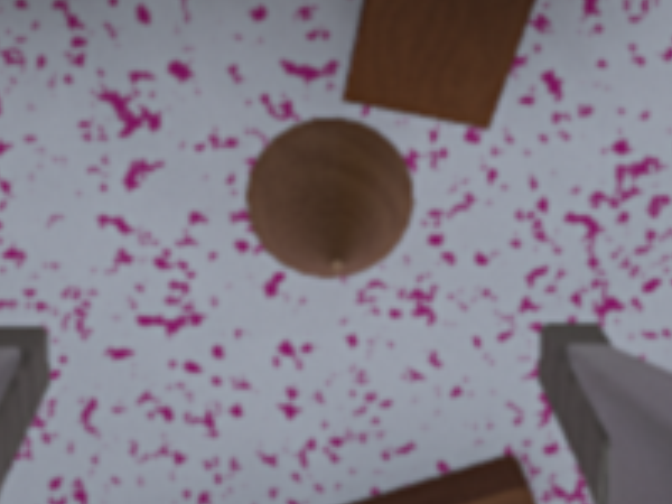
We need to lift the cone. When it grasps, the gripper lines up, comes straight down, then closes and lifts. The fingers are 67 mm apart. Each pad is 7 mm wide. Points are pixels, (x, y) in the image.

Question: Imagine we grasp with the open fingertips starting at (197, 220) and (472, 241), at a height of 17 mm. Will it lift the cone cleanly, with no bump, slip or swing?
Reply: Yes.
